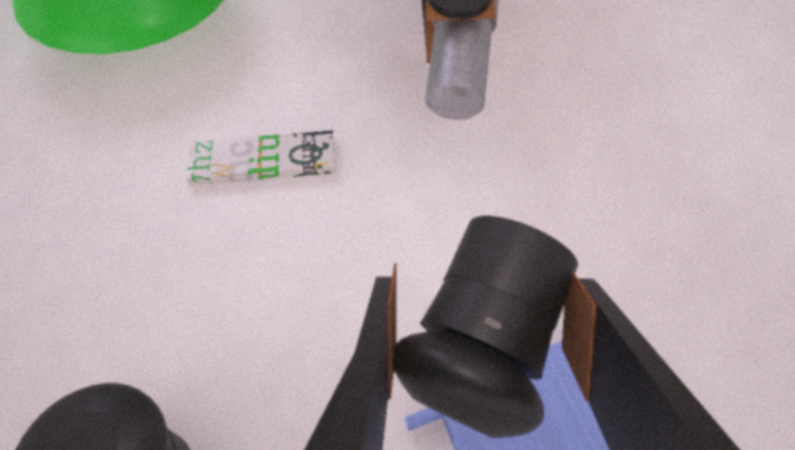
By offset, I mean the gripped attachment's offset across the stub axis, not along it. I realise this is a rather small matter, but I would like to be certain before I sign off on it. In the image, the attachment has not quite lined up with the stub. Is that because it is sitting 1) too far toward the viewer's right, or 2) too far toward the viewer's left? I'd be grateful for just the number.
1
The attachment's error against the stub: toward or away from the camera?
Toward
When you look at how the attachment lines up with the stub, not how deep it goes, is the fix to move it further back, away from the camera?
Yes
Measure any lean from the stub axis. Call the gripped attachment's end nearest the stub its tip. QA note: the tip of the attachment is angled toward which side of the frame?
Right
